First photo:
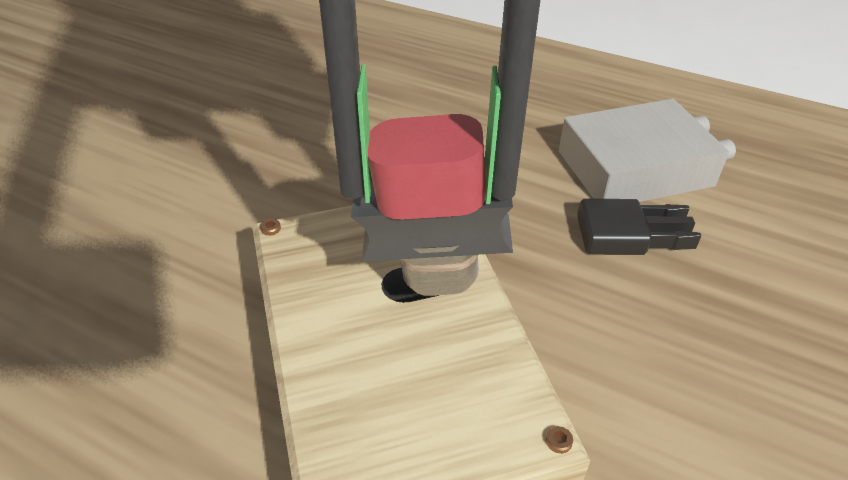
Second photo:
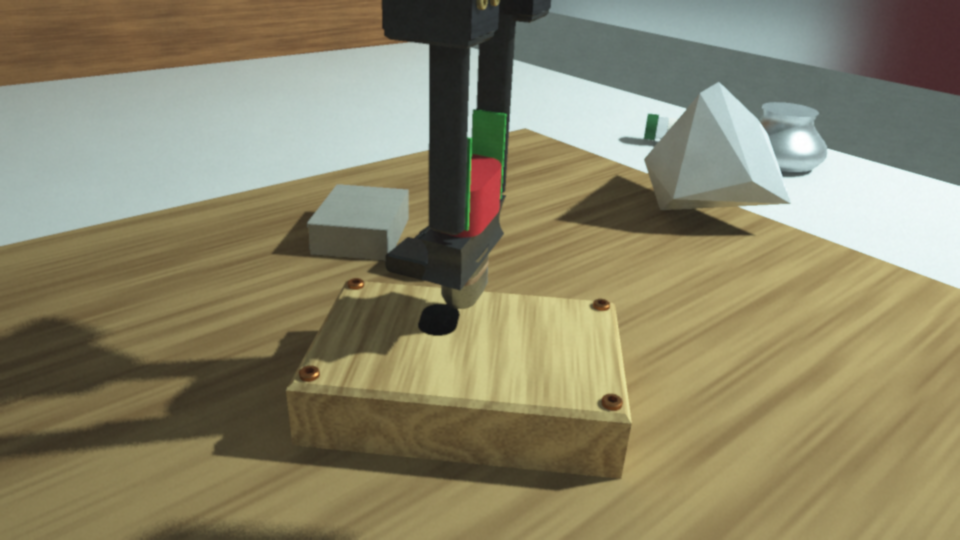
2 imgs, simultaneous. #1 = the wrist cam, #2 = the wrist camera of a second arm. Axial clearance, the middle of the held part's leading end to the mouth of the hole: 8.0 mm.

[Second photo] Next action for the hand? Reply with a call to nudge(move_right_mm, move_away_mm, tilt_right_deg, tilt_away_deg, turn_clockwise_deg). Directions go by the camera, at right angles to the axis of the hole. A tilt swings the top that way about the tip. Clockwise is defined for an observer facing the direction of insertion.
nudge(-8.4, -3.5, 1, 6, -17)
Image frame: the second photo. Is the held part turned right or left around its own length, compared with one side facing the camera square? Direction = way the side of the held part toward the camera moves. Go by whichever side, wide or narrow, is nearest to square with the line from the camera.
Left
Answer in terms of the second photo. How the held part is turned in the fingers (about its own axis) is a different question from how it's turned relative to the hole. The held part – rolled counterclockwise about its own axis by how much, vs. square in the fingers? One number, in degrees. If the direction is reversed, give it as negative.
0
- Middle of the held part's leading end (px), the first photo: [441, 279]
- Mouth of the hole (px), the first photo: [417, 281]
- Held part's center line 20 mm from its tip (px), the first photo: [435, 225]
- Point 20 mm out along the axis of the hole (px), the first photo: [417, 230]
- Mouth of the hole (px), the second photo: [439, 319]
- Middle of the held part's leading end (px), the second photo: [464, 294]
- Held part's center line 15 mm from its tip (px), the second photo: [465, 257]
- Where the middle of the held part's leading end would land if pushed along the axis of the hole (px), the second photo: [463, 314]
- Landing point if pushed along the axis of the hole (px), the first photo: [441, 299]
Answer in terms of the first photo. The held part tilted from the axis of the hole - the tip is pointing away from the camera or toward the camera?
Away
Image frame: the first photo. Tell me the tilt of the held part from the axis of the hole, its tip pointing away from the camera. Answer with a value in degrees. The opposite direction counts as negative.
2
